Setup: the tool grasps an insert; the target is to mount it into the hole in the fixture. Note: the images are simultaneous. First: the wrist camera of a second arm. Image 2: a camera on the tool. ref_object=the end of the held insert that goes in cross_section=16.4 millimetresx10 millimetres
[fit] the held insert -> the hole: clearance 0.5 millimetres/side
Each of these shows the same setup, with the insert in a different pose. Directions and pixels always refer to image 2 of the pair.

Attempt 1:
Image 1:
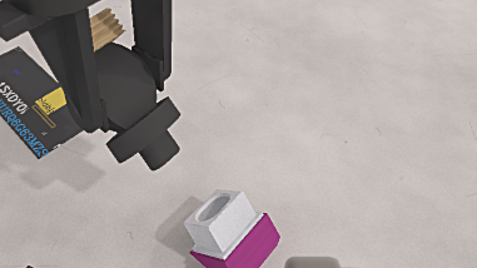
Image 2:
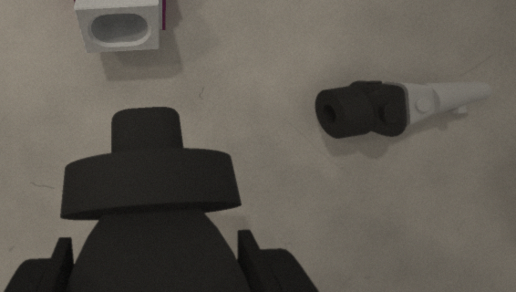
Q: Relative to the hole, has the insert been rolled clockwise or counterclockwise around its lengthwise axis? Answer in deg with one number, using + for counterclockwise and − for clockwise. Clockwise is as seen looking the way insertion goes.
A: 0
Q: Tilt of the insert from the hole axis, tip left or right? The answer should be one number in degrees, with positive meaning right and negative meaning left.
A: -2
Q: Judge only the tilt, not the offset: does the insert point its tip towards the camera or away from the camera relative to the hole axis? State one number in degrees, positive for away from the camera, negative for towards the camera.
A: -9
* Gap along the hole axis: 29.0 mm

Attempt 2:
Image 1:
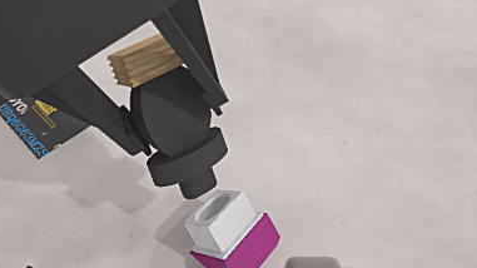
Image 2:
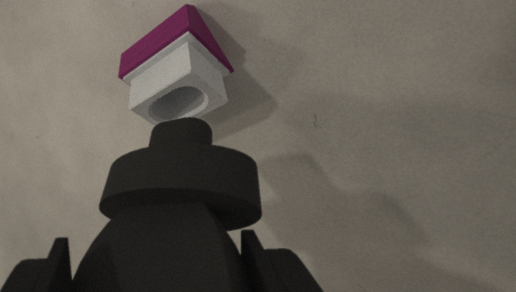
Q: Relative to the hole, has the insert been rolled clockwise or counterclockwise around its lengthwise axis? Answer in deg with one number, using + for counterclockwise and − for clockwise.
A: -13
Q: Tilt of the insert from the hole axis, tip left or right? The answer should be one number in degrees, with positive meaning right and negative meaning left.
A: 9
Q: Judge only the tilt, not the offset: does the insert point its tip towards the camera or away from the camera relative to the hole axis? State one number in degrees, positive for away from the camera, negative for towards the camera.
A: 1
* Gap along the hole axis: 10.7 mm

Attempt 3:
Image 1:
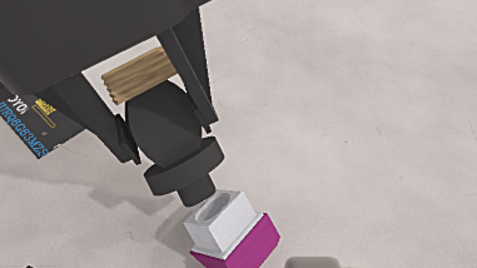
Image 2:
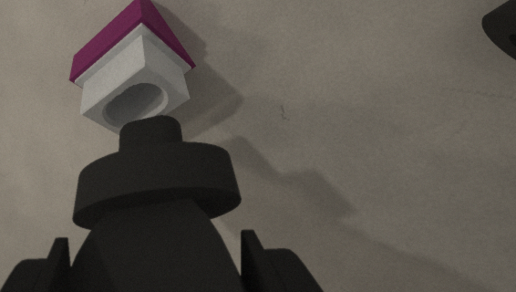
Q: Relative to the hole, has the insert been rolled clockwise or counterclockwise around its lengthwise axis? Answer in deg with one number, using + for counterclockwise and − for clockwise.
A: -24
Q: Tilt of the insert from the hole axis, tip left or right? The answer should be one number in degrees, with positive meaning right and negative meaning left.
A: 3
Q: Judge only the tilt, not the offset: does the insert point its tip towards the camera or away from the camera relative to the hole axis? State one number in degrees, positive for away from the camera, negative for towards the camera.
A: -3
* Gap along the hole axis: 4.4 mm
